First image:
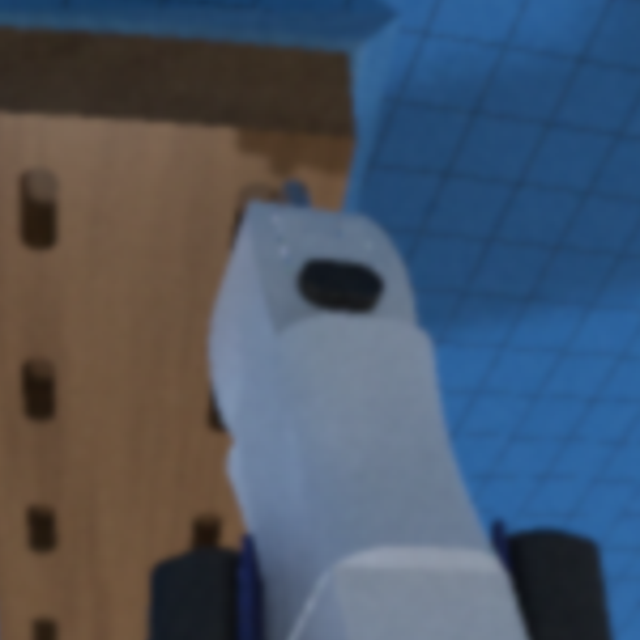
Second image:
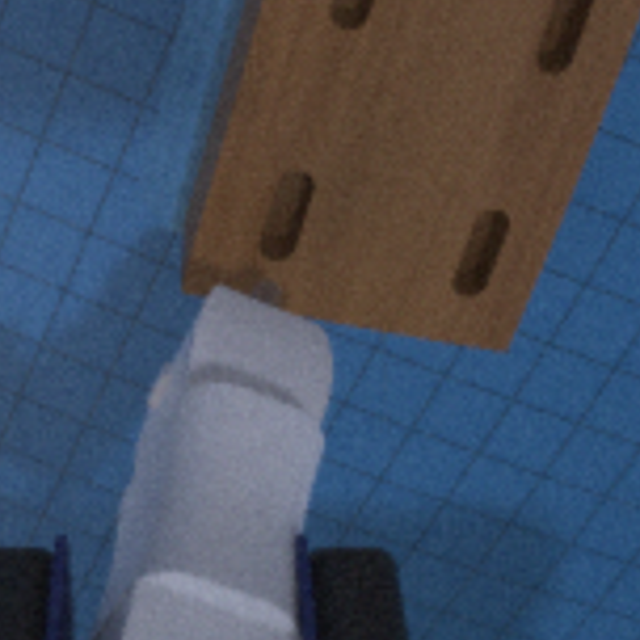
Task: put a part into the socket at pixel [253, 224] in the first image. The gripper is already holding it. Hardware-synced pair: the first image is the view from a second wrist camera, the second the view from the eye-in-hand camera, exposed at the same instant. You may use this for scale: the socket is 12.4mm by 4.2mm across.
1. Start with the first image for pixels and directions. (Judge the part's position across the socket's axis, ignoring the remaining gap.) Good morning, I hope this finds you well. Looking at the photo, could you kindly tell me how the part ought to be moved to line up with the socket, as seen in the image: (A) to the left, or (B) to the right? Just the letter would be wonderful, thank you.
A

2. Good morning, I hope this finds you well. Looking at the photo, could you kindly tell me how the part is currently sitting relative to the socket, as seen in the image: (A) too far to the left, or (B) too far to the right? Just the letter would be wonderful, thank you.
B

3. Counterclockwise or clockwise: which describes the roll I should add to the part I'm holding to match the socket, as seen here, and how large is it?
Counterclockwise, 9°.

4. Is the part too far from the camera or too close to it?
Too close to the camera, by 8.1 mm.

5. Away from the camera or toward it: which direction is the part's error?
Toward the camera.

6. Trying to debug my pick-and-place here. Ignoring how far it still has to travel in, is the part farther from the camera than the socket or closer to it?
Closer

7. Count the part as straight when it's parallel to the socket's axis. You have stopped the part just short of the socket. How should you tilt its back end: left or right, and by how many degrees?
Left, 7°

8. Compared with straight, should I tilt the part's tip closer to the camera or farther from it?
Closer to the camera.

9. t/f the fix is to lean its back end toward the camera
false
